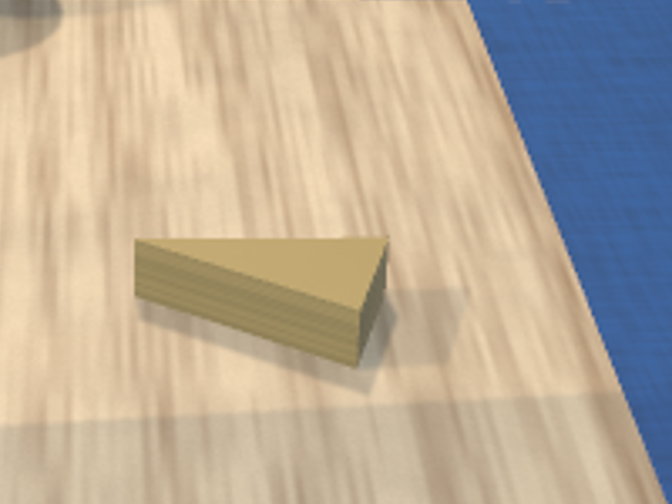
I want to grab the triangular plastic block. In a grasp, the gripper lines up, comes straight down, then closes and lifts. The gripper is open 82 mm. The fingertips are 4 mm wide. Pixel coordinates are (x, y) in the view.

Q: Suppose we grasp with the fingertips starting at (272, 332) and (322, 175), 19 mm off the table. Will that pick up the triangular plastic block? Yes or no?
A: No
